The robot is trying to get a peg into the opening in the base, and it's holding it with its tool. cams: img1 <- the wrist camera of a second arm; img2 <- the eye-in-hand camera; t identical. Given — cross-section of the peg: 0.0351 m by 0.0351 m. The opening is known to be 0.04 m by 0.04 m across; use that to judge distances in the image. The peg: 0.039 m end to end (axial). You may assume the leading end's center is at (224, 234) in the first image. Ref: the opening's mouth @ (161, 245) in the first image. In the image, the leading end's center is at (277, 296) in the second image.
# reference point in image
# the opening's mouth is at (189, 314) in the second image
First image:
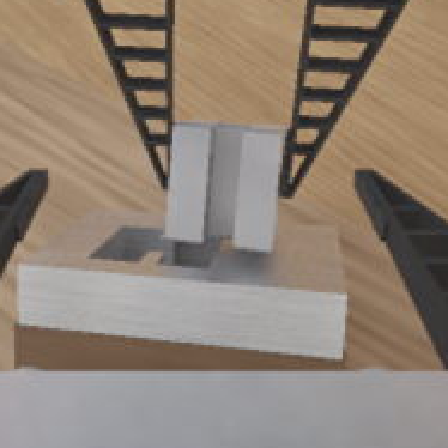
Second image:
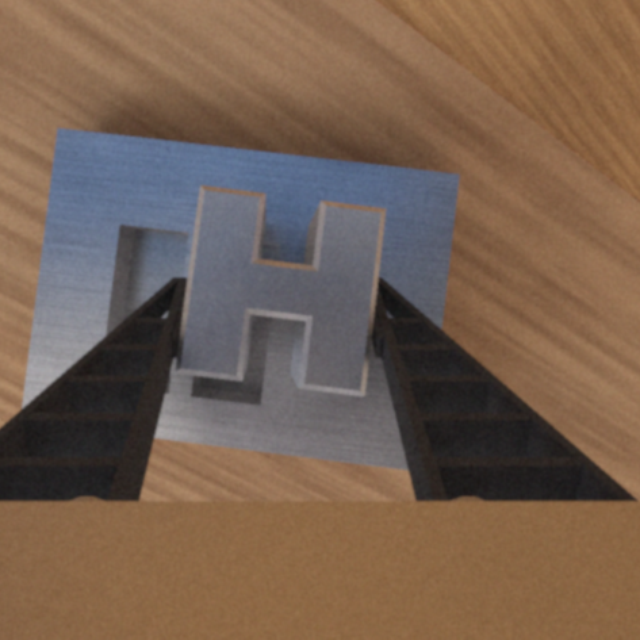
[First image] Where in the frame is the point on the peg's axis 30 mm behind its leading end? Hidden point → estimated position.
(231, 150)
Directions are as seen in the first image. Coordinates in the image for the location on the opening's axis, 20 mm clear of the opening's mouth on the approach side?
(162, 189)
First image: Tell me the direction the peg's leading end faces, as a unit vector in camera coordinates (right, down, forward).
[-0.08, 0.99, 0.12]
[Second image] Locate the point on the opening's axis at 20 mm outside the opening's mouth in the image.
(175, 318)
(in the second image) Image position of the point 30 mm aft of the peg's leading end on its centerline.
(280, 291)
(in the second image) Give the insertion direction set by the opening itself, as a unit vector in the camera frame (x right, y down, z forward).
[0.03, 0.02, 1.00]
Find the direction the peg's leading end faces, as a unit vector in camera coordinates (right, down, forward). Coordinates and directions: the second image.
[-0.02, 0.07, 1.00]
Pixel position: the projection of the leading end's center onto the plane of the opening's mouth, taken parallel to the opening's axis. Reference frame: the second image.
(278, 296)
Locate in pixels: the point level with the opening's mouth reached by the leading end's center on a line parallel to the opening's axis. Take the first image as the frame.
(224, 244)
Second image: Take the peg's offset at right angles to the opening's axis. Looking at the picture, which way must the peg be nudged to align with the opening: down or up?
Down
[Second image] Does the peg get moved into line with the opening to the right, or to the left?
left
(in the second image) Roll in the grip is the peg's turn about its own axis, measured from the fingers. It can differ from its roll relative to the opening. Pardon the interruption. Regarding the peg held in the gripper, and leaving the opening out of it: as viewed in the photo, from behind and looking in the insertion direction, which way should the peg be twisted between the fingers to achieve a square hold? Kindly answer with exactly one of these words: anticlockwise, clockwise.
anticlockwise
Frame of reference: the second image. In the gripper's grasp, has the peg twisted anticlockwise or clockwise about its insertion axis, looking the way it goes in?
Clockwise
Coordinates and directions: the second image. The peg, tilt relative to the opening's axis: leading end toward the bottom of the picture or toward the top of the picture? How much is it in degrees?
down, 2.9°
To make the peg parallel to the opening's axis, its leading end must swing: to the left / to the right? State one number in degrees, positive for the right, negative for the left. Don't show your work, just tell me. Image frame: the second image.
+2.6
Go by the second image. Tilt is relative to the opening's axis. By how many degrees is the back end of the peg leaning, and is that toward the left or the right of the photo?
2.6°, toward the right.
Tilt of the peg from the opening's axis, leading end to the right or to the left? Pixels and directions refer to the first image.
left
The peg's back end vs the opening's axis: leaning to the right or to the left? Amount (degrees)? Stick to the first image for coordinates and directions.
right, 2.7°
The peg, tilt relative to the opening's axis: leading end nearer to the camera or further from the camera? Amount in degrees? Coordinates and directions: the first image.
nearer, 2.8°
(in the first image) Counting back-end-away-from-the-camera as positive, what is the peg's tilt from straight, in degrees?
2.8 degrees
